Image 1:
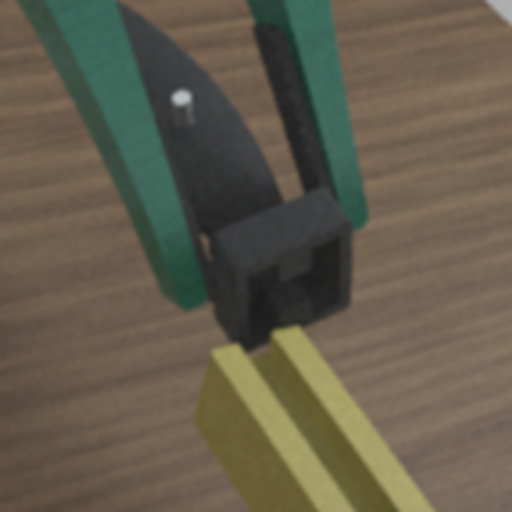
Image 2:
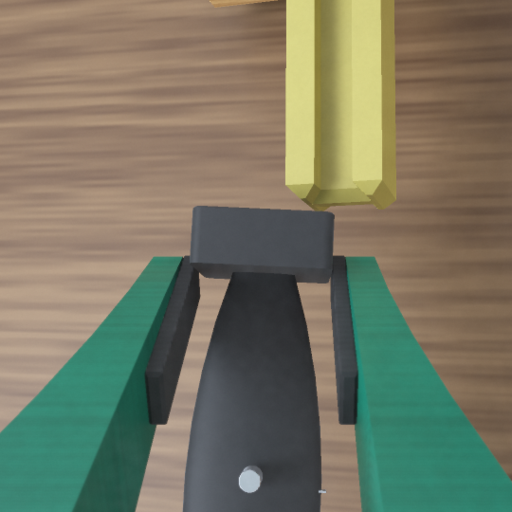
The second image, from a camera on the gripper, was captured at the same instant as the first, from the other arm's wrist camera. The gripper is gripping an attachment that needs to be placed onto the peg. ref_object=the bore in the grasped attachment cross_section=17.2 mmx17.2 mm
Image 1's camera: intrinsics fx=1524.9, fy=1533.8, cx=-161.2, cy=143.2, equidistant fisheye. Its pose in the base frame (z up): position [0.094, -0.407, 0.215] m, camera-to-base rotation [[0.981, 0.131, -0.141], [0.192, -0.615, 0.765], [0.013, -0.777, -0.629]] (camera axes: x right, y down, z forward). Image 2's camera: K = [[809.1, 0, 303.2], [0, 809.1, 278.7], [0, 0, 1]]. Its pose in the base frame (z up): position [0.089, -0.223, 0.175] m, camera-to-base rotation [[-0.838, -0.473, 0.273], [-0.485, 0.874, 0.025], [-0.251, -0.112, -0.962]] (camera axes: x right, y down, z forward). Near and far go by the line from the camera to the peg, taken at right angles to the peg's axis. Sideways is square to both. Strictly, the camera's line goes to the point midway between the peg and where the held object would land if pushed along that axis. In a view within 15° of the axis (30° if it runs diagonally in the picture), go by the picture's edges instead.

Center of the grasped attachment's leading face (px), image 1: (295, 291)
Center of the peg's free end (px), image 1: (239, 366)
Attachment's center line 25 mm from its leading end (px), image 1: (226, 192)
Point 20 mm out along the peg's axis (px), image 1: (181, 284)
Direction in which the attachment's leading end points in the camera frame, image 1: [0.28, 0.61, -0.74]
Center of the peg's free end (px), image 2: (343, 204)
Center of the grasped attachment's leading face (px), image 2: (266, 221)
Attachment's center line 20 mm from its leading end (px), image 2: (260, 340)
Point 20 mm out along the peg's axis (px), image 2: (343, 318)
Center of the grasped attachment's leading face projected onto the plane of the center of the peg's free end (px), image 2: (266, 196)
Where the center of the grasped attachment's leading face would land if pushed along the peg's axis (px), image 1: (308, 308)
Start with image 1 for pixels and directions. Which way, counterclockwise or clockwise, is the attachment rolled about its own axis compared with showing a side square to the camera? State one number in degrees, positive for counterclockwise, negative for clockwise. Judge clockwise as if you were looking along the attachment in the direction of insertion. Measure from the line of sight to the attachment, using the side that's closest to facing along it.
21.2
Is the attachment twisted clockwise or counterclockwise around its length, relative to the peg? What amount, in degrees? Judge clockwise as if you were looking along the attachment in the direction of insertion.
14.5° clockwise
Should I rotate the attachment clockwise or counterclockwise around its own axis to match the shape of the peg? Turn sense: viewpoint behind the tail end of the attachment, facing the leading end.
Counterclockwise
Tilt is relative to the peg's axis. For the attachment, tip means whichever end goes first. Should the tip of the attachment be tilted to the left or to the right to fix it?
The tip should be tilted to the right.
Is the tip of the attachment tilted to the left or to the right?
The tip is tilted to the left.
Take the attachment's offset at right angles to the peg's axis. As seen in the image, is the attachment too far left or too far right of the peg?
Too far right
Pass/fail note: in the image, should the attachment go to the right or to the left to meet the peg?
To the left
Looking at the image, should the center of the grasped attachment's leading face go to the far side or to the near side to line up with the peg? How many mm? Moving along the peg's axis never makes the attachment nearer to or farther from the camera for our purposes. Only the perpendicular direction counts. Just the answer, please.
1.2 mm to the far side
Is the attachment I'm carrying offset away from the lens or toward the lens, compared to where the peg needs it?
It's offset toward the lens.
